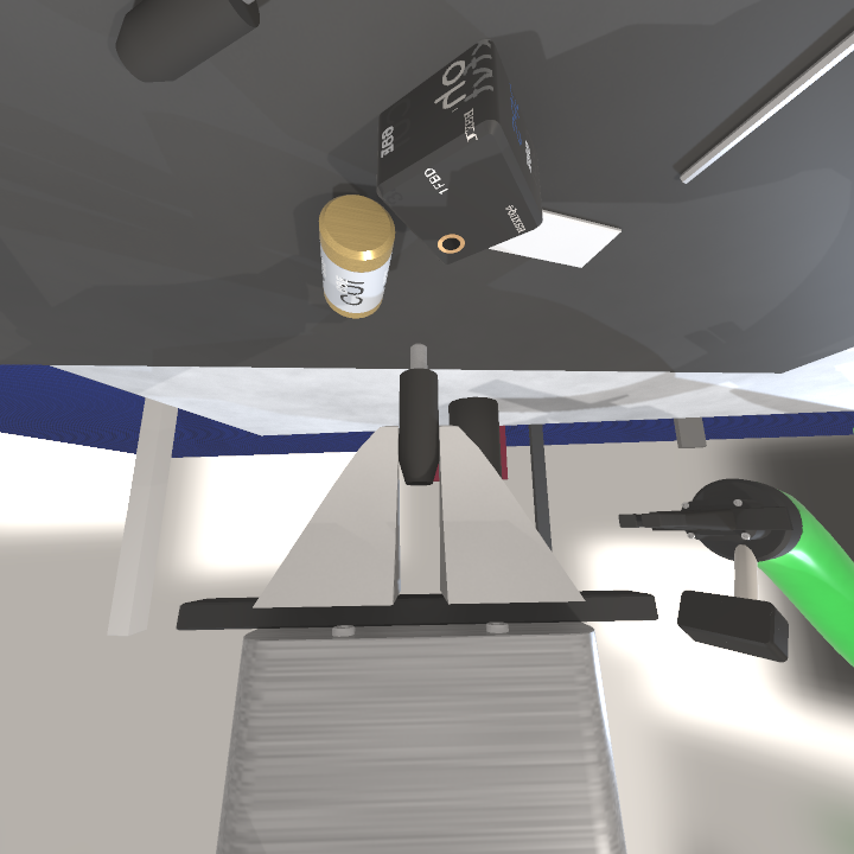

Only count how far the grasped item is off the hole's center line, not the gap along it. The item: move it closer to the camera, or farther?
Closer

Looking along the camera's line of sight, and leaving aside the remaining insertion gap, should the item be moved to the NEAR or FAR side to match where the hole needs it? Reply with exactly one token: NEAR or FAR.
NEAR

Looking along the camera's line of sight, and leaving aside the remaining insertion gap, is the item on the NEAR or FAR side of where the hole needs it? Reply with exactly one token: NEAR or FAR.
FAR

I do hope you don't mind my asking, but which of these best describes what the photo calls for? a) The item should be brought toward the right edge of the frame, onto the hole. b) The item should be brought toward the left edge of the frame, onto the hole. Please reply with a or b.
a

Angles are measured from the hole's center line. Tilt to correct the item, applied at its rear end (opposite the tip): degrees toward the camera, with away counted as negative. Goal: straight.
-5°
